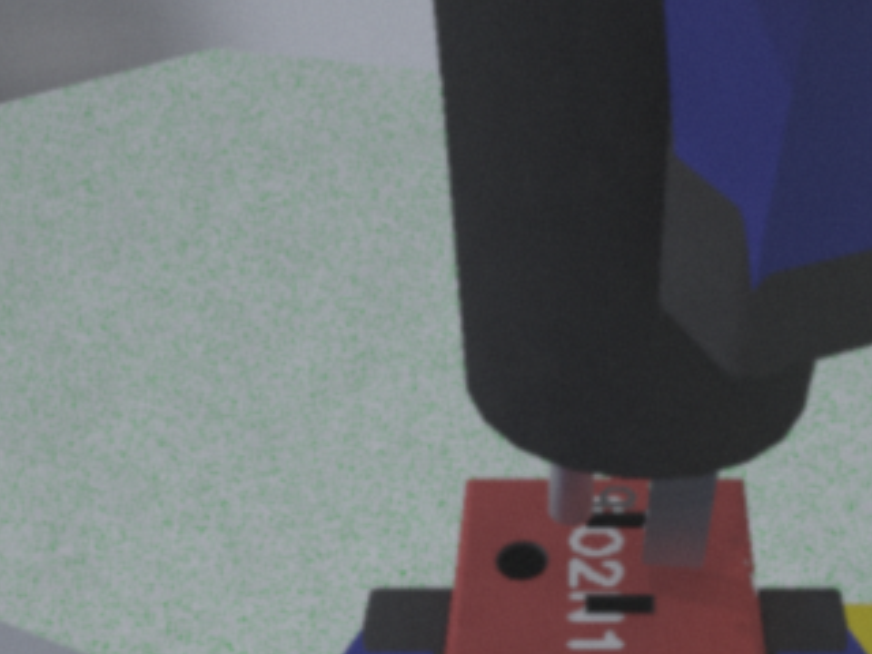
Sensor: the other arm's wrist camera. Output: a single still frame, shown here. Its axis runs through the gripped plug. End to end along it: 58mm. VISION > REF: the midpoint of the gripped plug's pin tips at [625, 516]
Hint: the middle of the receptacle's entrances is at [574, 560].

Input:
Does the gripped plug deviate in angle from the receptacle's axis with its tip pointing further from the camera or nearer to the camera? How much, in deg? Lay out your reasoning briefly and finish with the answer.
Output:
If it were straight, the gripped plug would be seen about 44° from end-on
It's seen about 45° from end-on
Its rear end leans 45 - 44 = 1° further from the camera, so its tip points nearer to the camera
Answer: Nearer, 1 degree
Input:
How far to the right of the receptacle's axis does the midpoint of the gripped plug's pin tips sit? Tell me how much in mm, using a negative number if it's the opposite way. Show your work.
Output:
Tip at [625, 516], receptacle at [574, 560]
Gap along the axis ≈ 7.0 mm
Pushed straight in, it lands at [624, 560]
Its miss has a component of 50.2 px to the right
Scale that way ≈ 8.85 px/mm
Offset = 50.2 / 8.85 = 5.7 mm
Answer: 5.7
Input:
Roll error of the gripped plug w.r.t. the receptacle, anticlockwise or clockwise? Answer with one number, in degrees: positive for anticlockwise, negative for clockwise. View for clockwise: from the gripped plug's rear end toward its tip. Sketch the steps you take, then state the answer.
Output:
Across its tip, its midline runs from [549, 511] to [701, 521]
Matched to the receptacle, that would run from [549, 514] to [701, 518]
So it's rolled about 3° clockwise
Answer: -3
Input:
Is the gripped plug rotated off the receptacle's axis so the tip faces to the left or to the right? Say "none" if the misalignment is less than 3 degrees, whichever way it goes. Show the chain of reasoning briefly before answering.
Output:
Tip at [625, 516]
30 mm back along its center line: [644, 268]
If it were straight, that would be at [630, 269]
The difference has a component of 13.6 px to the right
At about 11.73 px/mm, that's 13.6 / 11.73 = 1.2 mm
Its rear end leans asin(1.2 / 30) = 2° that way, so its tip points to the left
Answer: none
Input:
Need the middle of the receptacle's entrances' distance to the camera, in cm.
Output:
11.8 cm
